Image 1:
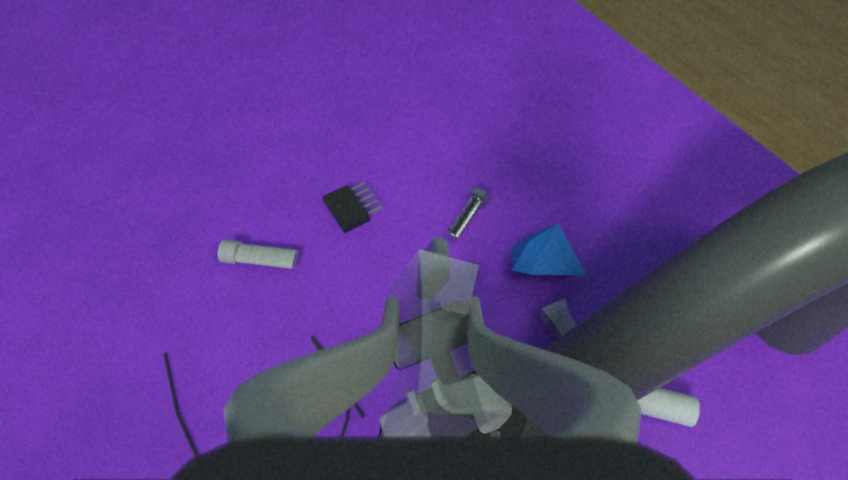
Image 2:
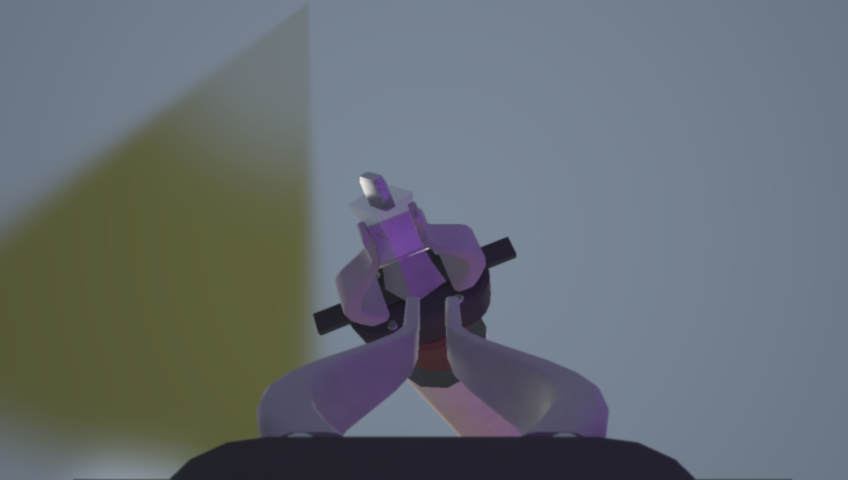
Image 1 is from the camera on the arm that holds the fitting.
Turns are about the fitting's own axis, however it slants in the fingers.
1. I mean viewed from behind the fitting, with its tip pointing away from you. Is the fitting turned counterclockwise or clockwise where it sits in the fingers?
Clockwise
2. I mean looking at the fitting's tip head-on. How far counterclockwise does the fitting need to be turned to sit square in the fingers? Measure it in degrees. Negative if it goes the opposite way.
-25
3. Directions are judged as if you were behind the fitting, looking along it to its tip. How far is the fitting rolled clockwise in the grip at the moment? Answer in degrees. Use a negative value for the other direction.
25
